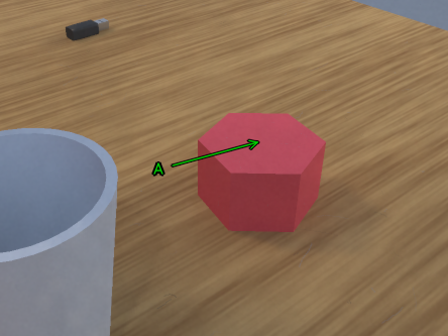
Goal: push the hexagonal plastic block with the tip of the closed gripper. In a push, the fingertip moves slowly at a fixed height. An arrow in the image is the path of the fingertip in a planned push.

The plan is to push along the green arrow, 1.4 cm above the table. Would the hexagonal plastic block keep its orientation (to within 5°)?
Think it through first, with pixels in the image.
The push goes from (172, 165) to (257, 142).
In the image, it goes mostly right.
The center of mass is at (259, 169). Projected to the push's height, it's at (259, 174).
The push's line passes above the center of mass.
Pushing right, above the center of mass, turns it clockwise.
Answer: No.
